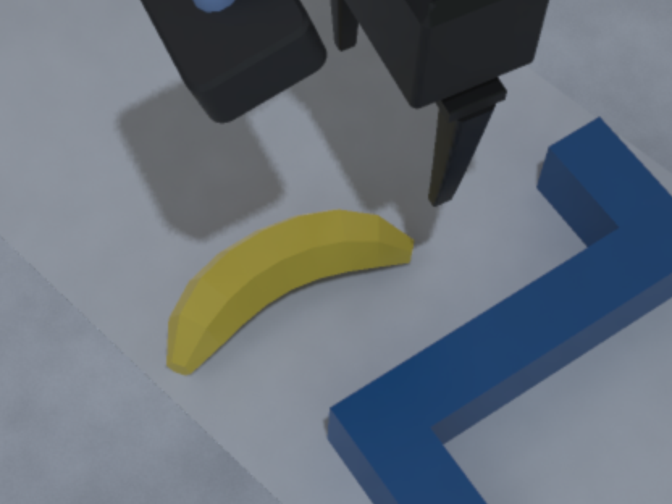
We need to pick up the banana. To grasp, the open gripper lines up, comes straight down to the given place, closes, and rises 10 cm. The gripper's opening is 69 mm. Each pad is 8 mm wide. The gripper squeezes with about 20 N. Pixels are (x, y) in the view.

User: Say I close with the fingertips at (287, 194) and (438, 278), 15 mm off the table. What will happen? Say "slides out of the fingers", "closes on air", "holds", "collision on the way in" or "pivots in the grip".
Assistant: slides out of the fingers
